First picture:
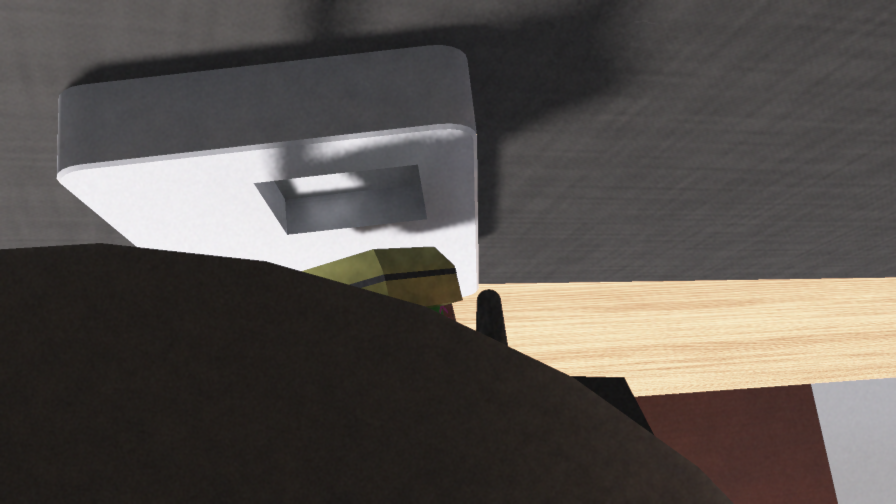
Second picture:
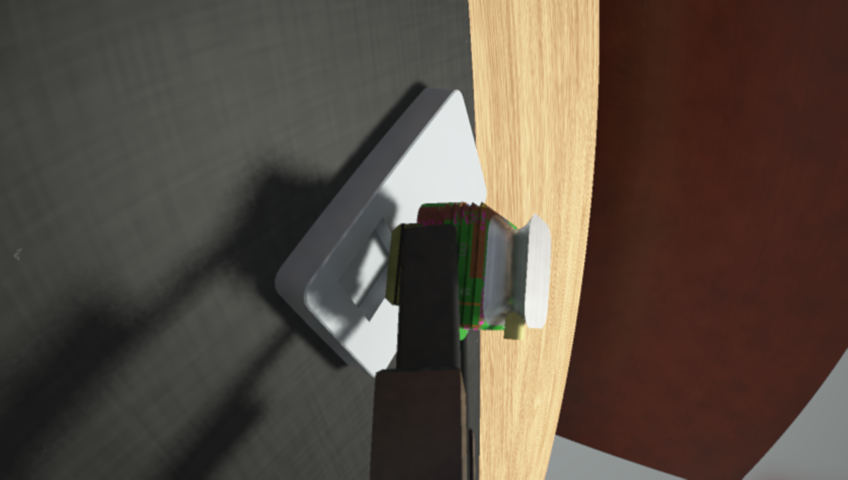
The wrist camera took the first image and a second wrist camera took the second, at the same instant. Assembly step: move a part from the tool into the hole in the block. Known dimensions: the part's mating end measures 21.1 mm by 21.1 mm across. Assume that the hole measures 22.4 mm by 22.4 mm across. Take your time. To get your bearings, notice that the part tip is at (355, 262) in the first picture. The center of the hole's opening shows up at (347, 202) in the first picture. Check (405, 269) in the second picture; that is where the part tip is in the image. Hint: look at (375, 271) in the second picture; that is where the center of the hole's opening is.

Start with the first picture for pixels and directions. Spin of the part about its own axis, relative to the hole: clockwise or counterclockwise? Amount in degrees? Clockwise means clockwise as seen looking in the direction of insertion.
Counterclockwise, 28.1°

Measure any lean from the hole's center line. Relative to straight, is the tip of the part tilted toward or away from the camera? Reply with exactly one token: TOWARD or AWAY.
TOWARD

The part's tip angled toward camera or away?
toward

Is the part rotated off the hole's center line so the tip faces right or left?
Left

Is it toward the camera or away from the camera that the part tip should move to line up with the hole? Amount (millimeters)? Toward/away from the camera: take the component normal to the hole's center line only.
Toward, 4 mm

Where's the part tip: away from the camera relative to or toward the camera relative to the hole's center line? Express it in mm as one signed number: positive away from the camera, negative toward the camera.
4

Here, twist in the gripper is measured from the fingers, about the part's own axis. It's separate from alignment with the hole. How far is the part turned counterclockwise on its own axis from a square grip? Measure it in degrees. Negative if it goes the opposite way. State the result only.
27.4
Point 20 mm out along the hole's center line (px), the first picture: (357, 335)
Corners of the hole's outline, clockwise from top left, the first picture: (253, 183), (417, 164), (427, 219), (287, 234)
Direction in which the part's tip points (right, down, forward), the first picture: [-0.24, -0.97, 0.09]
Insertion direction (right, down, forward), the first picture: [-0.11, -0.95, 0.30]
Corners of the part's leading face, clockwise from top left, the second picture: (391, 231), (423, 243), (417, 302), (384, 297)
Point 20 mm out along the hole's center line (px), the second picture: (435, 292)
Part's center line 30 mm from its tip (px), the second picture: (508, 272)
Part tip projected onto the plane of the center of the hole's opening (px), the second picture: (382, 261)
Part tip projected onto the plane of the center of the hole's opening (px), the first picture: (351, 210)
